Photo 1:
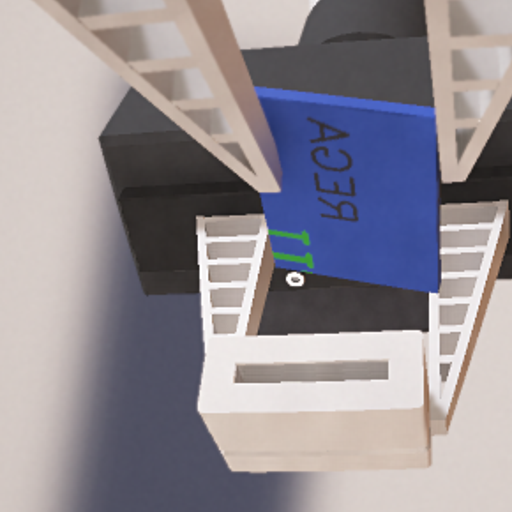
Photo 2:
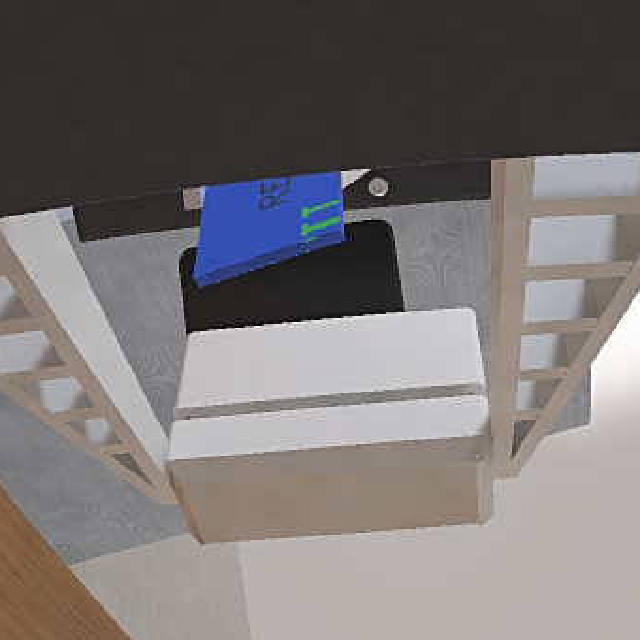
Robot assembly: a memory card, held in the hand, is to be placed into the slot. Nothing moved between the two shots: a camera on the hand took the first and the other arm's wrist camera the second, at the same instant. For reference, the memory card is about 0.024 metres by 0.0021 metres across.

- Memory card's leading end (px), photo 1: (357, 275)
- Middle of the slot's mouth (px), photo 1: (310, 371)
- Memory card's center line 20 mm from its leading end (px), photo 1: (345, 174)
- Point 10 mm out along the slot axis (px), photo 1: (299, 337)
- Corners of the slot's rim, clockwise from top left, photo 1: (236, 364), (388, 359), (387, 378), (234, 382)
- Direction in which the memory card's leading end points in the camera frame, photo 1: [0.02, 0.72, 0.70]
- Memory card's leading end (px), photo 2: (267, 259)
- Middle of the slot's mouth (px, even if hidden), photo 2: (335, 362)
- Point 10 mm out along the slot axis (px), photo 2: (336, 314)
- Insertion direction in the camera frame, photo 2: [0.04, 0.75, -0.66]
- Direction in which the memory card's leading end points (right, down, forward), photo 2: [0.09, 0.76, -0.64]
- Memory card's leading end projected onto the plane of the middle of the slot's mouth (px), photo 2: (254, 364)
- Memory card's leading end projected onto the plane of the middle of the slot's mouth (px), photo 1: (375, 364)

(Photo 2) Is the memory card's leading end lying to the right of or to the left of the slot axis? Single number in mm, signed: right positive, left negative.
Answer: -10.6

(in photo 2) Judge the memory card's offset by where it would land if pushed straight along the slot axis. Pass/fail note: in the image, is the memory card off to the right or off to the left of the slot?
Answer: Off to the left

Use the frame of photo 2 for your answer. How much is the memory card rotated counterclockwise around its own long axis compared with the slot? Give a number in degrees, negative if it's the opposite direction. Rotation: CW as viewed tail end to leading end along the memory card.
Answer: -13

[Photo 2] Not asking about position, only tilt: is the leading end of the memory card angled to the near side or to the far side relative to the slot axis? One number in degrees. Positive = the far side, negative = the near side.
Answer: 1

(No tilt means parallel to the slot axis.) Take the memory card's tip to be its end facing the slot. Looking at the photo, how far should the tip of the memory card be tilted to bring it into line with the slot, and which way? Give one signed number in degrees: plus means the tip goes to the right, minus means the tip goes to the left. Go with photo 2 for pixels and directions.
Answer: -3°

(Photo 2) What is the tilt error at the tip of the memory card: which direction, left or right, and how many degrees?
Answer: Right, 3°

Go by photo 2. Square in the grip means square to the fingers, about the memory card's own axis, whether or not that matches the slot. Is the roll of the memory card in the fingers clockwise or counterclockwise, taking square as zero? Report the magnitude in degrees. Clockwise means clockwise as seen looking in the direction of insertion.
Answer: 13° clockwise

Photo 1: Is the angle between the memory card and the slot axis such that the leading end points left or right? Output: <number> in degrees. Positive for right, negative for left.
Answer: -3
